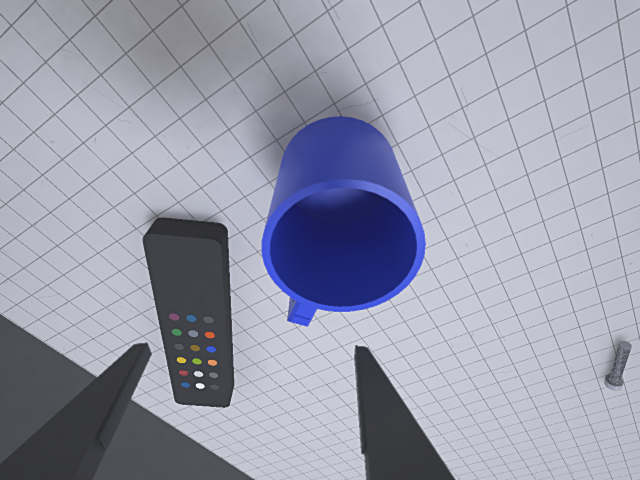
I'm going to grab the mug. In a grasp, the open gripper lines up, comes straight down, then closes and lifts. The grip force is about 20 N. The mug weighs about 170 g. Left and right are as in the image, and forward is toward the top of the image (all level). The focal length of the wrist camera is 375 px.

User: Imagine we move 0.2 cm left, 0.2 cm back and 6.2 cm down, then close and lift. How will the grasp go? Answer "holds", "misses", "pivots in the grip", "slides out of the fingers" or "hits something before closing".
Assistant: holds
